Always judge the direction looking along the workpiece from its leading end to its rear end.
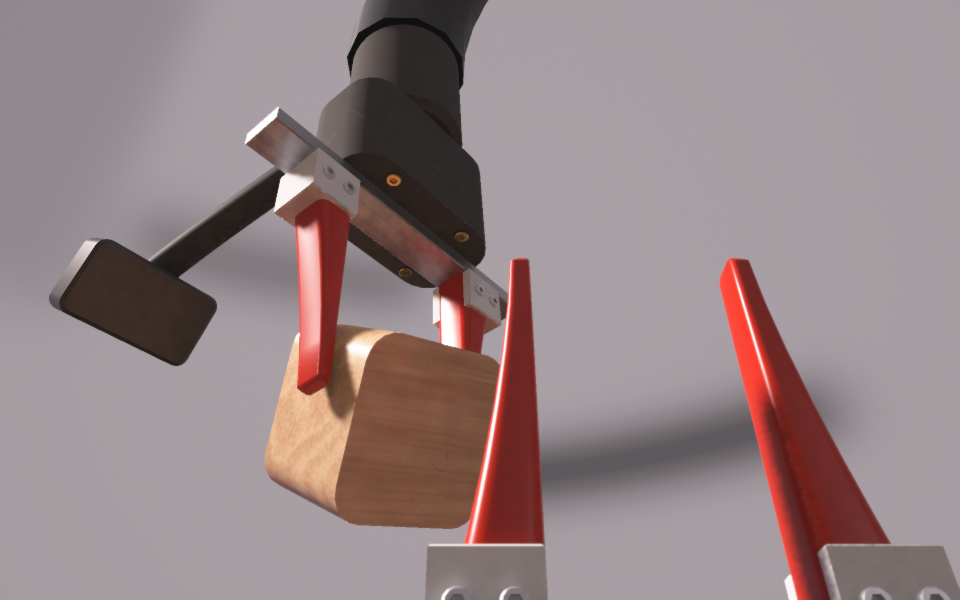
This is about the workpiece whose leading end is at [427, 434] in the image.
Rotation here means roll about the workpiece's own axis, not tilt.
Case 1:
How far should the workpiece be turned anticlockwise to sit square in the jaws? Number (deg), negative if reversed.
-15
